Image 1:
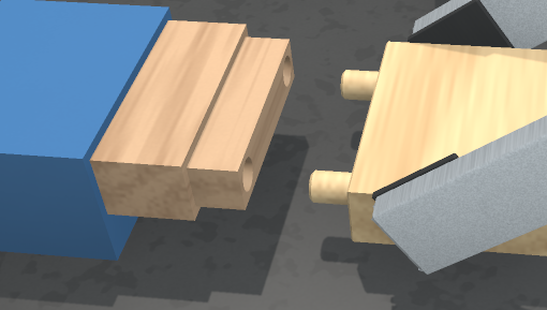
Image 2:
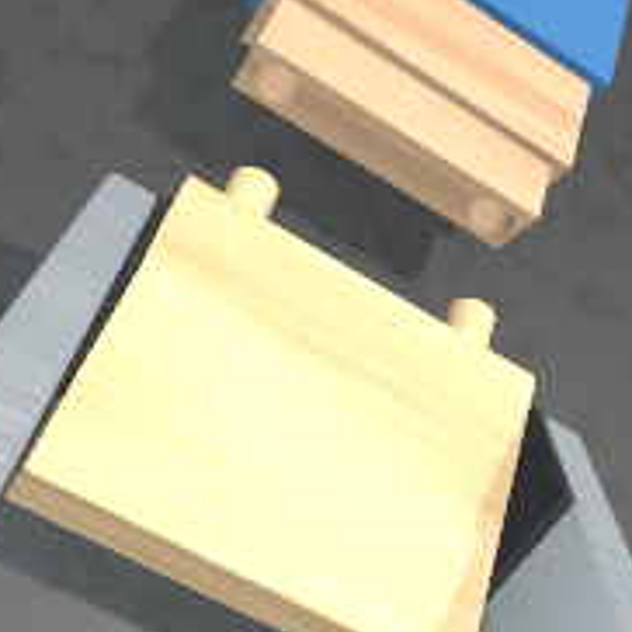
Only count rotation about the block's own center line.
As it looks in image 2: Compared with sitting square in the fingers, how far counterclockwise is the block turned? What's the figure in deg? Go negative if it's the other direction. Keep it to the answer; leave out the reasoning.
0
